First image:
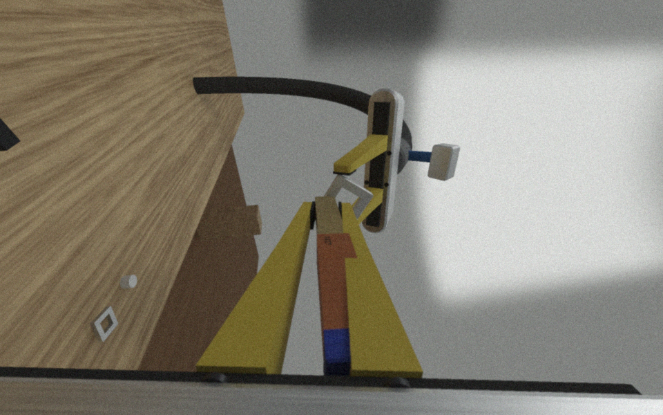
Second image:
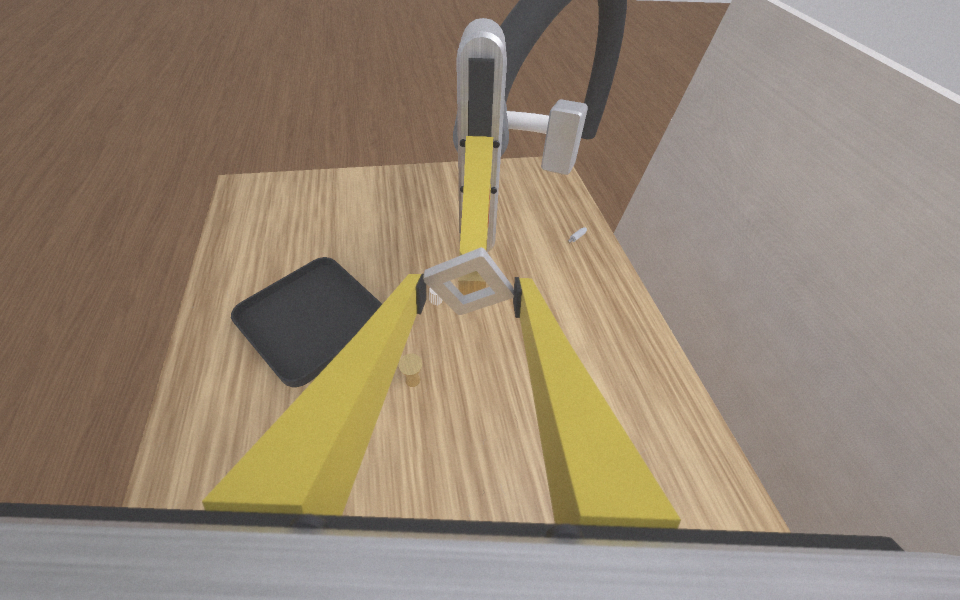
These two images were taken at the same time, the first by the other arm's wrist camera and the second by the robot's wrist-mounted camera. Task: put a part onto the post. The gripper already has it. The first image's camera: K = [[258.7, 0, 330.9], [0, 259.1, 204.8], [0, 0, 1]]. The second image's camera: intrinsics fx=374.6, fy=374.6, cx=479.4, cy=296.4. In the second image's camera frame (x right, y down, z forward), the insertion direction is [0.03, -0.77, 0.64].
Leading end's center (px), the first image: (345, 202)
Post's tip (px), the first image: (324, 205)
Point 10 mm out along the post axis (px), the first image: (323, 200)
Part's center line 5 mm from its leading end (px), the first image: (344, 200)
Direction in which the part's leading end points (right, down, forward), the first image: [0.10, 0.35, -0.93]
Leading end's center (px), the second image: (470, 279)
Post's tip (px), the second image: (472, 290)
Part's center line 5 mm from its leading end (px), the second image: (469, 288)
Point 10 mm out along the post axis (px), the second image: (471, 306)
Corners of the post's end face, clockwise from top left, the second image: (458, 280), (486, 281), (485, 299), (458, 298)
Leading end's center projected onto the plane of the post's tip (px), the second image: (470, 267)
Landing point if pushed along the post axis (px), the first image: (347, 206)

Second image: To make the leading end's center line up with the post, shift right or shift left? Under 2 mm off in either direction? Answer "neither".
neither

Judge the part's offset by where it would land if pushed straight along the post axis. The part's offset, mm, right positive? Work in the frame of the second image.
-1 mm

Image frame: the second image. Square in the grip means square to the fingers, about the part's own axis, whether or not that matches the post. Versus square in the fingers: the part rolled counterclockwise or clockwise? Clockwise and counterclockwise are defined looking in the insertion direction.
Counterclockwise

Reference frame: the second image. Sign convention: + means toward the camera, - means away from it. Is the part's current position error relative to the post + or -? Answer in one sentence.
The error is +.

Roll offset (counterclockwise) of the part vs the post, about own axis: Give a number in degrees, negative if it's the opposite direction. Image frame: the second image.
+31

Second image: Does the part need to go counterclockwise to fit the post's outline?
No

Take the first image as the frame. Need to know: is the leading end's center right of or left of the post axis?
Right

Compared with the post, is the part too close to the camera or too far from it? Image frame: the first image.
Too far
